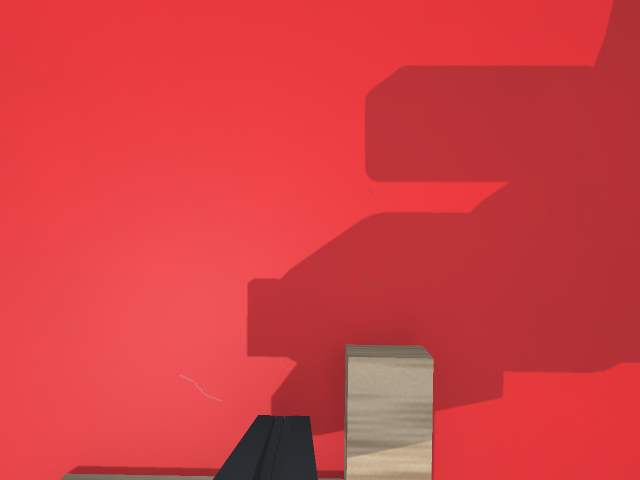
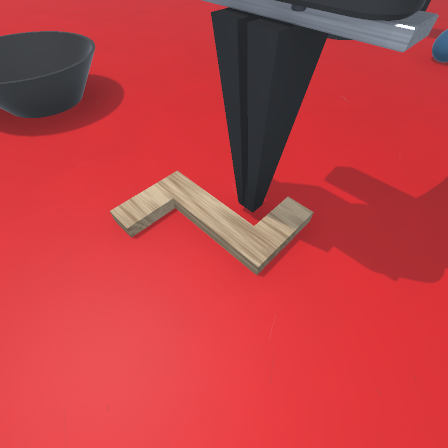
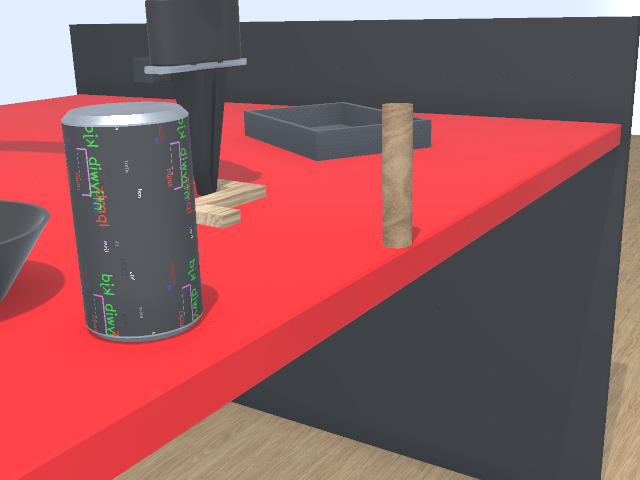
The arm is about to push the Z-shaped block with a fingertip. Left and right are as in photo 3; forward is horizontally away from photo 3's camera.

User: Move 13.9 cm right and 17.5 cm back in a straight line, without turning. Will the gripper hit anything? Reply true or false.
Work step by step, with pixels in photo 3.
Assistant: Path of the gripper's tip: (207, 194) to (367, 246)
Height above the table: 0.6 cm to 0.6 cm
After 1.2 cm, a finger hits the Z-shaped block at (223, 190).
Answer: true
